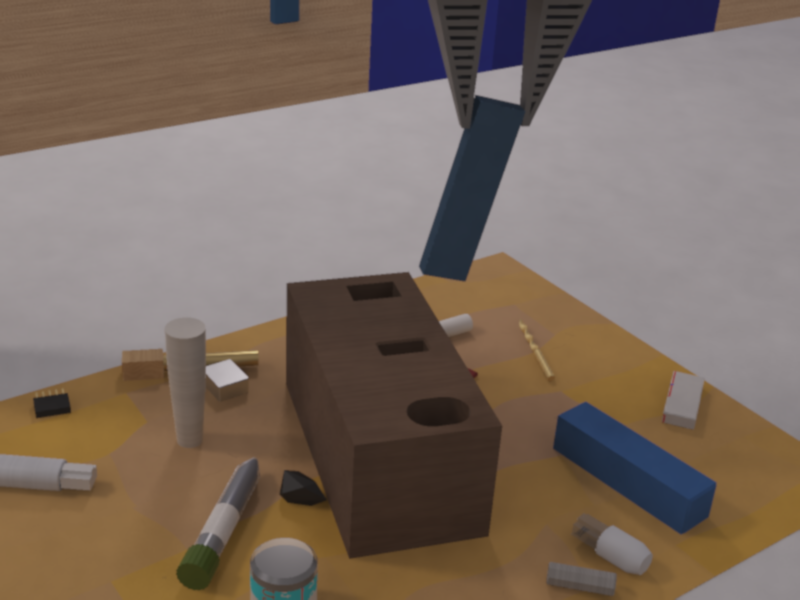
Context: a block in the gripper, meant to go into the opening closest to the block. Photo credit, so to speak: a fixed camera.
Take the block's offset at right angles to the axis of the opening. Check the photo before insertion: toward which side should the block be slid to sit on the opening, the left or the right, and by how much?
The left, 16.4 mm

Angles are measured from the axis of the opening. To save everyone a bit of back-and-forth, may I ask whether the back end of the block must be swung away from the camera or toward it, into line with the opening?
Toward

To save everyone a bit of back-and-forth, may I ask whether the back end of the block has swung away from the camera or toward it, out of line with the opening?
Away

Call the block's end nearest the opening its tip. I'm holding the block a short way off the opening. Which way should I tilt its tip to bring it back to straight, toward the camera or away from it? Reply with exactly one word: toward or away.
away

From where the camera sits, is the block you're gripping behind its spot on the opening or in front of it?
Behind

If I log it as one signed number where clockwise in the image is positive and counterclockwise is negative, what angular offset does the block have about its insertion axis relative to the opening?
4°

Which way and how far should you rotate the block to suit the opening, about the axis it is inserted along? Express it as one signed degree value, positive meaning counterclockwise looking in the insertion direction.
+4°

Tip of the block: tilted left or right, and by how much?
Left by 13°
